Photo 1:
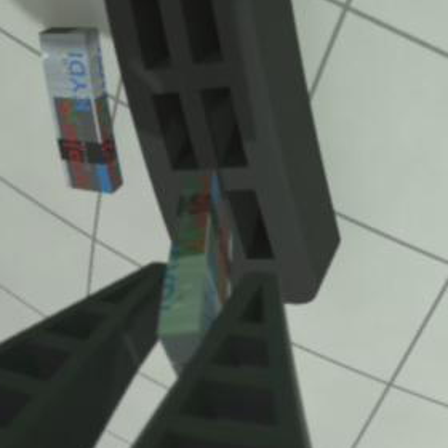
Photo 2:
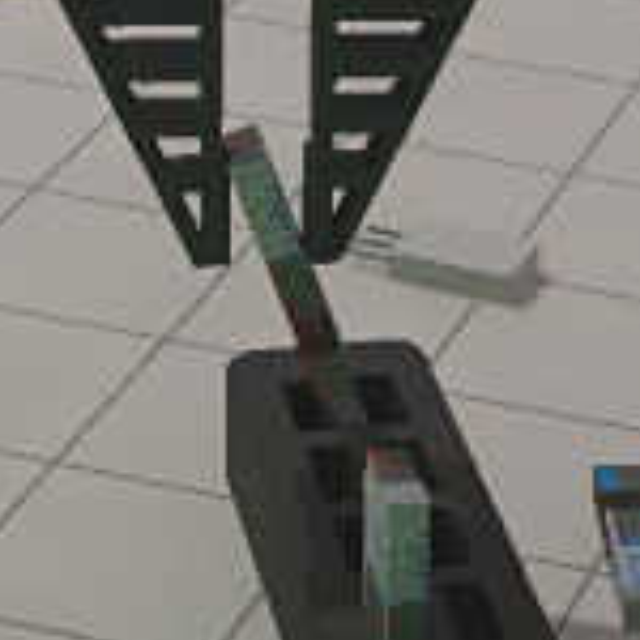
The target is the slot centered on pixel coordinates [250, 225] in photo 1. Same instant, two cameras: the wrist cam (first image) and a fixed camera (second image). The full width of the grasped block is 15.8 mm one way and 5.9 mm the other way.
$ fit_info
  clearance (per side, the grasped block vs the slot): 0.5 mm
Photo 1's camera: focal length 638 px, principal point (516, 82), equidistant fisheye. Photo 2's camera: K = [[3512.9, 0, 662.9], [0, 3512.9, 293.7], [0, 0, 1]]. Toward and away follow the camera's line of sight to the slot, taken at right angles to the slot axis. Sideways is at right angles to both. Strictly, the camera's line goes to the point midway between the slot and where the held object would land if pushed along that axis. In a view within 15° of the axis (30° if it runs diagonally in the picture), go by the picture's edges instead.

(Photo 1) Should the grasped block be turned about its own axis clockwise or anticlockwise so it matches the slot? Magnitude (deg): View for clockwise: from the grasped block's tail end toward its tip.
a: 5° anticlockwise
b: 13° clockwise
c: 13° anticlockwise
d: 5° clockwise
a
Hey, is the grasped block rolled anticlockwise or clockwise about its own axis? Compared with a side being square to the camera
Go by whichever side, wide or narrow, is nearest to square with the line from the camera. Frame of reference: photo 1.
Anticlockwise
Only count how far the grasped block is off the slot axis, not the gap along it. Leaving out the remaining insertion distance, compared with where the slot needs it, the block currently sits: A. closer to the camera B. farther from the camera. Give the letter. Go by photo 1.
A
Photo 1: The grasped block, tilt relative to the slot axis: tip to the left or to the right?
Left
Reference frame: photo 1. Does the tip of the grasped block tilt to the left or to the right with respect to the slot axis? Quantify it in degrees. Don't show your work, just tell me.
19° left
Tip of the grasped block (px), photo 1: (208, 205)
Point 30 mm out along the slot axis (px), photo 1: (190, 312)
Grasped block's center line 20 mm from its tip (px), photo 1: (201, 272)
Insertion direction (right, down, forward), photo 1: [0.00, -0.31, 0.95]
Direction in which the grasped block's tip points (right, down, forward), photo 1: [-0.34, -0.39, 0.86]
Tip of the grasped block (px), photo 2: (335, 380)
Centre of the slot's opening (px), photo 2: (309, 405)
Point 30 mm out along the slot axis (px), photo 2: (312, 240)
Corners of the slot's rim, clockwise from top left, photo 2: (279, 382), (320, 379), (340, 429), (298, 432)
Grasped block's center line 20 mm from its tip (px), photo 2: (292, 271)
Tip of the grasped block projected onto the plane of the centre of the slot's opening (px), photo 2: (334, 435)
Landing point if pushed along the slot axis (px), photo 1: (228, 182)
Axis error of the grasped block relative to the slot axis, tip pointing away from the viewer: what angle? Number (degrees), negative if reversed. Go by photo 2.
-4
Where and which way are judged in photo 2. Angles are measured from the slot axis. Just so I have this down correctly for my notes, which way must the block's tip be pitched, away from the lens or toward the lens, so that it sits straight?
Away
